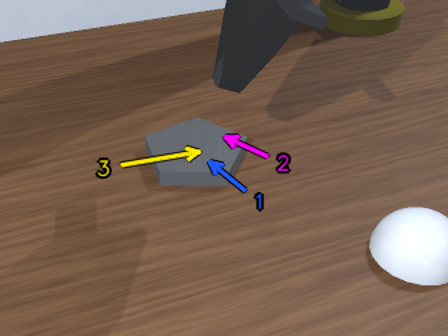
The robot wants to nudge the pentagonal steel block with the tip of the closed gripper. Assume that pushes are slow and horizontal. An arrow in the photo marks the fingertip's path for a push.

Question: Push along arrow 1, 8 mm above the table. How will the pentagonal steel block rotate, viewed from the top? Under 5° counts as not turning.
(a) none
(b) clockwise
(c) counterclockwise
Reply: a
